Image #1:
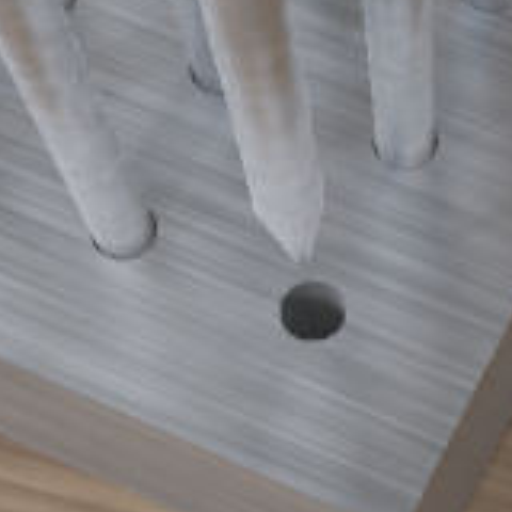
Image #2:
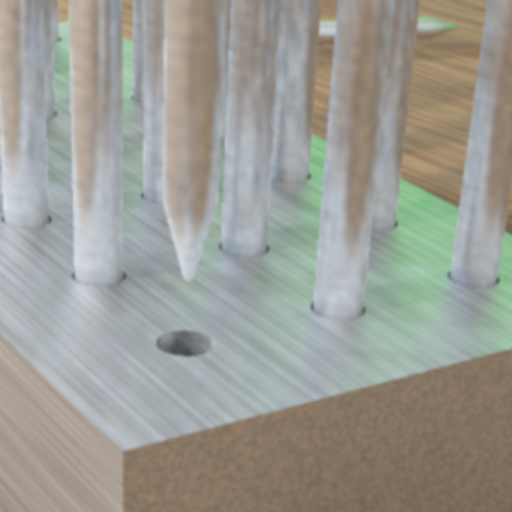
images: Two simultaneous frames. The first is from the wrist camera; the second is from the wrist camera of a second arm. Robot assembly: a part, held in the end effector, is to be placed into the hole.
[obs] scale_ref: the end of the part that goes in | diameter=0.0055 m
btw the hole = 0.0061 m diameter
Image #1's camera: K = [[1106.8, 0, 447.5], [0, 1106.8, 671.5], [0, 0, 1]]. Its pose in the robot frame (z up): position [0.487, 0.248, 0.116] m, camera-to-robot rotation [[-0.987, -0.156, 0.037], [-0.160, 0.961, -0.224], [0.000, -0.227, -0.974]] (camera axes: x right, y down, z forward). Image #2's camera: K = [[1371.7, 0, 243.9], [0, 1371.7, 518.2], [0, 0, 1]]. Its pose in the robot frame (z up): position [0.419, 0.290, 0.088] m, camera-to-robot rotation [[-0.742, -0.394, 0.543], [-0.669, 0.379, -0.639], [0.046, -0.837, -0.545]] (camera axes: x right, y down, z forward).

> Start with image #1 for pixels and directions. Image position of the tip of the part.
(303,263)

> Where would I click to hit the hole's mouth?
(313,311)

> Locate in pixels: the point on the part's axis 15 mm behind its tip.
(276,138)

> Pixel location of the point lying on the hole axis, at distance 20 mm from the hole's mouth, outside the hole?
(280,161)

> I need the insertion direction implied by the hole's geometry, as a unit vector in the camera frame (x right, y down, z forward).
[0.00, 0.23, 0.97]

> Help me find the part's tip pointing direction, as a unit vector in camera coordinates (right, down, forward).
[0.00, 0.23, 0.97]

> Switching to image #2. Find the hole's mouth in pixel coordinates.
(185,343)

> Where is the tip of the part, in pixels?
(188,279)

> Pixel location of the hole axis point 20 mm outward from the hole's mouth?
(190,152)

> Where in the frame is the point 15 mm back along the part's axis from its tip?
(191,131)

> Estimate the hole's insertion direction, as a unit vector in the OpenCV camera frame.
[-0.05, 0.84, 0.54]

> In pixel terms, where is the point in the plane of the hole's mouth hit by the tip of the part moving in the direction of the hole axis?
(186,342)

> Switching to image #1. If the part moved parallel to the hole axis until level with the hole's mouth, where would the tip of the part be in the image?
(313,308)

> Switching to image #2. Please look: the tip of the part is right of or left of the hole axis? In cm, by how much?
0.01 cm right
